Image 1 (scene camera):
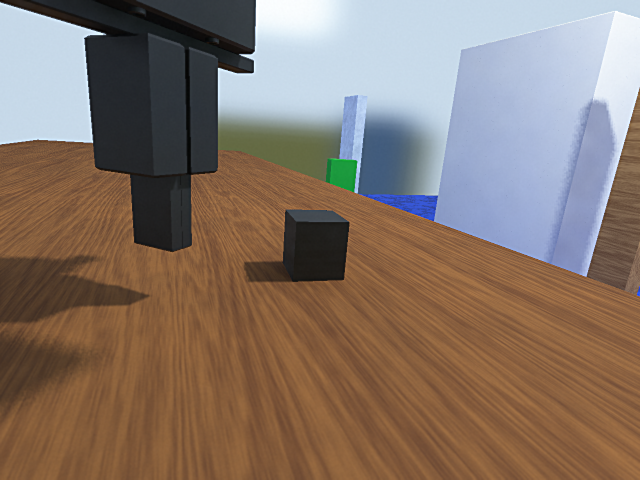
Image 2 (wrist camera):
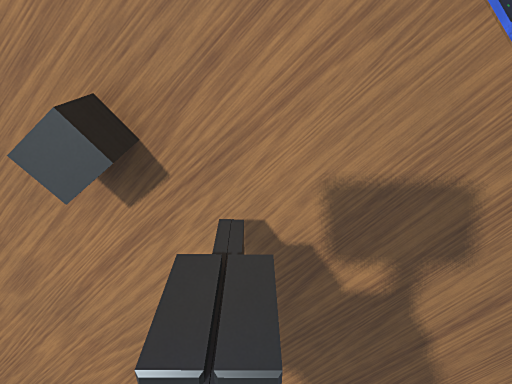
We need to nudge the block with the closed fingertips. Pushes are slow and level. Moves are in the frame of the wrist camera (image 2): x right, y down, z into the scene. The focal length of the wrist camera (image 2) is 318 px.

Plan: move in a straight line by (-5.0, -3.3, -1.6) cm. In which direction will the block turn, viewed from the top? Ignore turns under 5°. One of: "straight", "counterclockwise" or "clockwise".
counterclockwise

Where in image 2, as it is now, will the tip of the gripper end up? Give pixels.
(101, 158)
